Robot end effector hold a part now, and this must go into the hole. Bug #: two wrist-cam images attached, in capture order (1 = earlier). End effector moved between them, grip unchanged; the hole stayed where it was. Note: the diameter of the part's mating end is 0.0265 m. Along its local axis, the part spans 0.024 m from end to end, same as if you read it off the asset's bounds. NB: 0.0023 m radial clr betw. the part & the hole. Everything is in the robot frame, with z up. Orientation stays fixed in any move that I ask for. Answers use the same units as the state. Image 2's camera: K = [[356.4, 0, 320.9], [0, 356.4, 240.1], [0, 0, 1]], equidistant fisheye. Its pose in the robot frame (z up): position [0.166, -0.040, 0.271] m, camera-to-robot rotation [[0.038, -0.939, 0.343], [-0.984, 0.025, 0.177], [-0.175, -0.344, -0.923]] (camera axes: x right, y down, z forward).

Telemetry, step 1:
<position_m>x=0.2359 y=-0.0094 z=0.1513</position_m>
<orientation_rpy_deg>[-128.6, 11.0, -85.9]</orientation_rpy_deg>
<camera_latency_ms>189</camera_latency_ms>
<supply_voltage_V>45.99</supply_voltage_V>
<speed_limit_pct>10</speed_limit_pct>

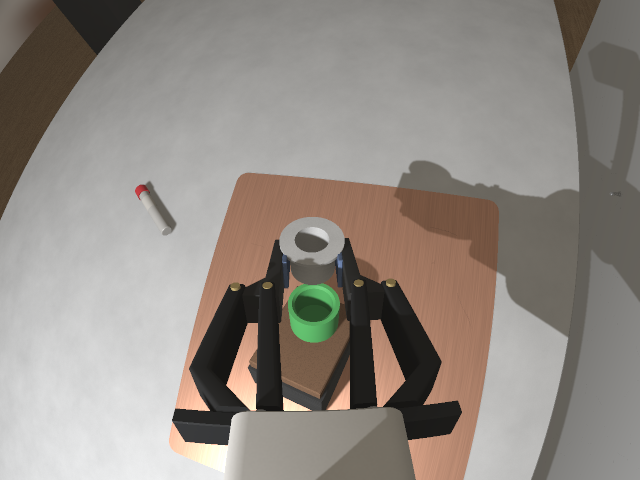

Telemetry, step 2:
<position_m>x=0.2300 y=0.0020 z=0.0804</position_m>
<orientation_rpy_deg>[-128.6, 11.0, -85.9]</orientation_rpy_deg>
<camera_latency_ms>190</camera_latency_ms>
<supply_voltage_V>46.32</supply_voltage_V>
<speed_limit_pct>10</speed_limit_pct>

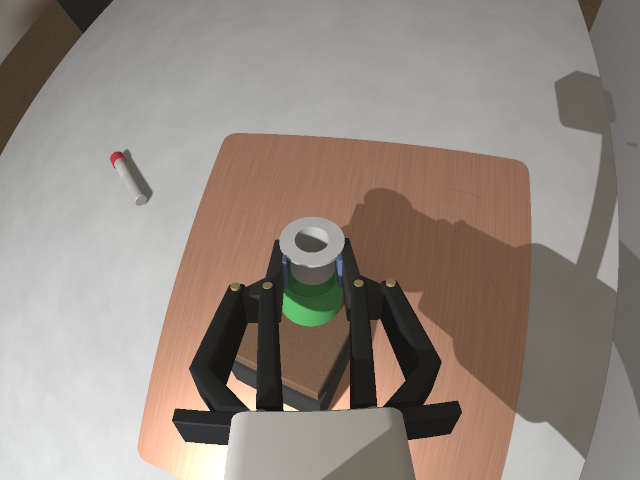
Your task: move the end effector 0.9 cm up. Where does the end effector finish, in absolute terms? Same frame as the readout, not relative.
x=0.2300 y=0.0020 z=0.0894

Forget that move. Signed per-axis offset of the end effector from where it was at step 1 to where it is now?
x=-0.0059 y=0.0114 z=-0.0709
